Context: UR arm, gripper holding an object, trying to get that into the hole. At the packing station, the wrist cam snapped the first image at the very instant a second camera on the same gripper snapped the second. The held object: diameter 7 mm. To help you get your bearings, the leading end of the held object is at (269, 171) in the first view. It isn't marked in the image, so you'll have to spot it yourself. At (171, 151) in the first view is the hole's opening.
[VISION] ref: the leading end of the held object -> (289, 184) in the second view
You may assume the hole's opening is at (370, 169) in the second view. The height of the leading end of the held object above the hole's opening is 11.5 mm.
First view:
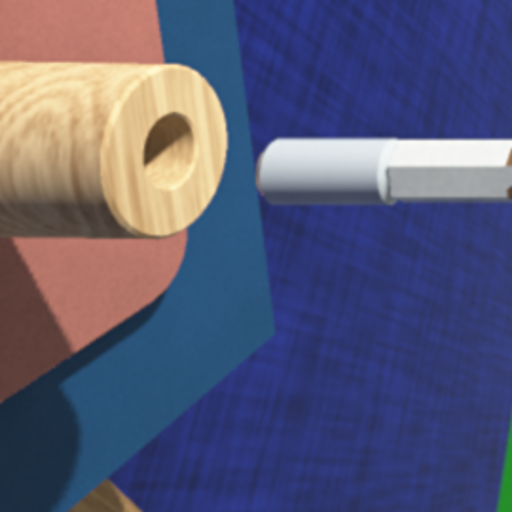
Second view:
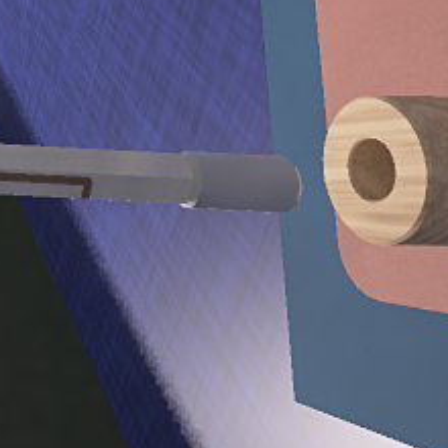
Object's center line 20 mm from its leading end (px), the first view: (460, 171)
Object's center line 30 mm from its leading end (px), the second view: (49, 172)
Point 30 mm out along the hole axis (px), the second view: (136, 165)
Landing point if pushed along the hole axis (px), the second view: (380, 186)
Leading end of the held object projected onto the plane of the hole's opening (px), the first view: (159, 170)
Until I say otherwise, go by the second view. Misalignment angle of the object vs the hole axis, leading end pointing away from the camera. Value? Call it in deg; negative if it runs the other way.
0
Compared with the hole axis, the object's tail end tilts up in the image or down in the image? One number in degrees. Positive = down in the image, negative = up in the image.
-2
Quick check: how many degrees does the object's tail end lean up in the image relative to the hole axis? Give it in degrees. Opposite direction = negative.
2
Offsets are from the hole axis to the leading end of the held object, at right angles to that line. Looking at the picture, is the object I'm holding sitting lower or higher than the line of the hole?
lower
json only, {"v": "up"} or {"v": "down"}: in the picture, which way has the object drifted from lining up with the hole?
{"v": "down"}
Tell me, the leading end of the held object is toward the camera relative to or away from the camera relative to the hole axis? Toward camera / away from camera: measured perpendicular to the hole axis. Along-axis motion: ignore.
Toward
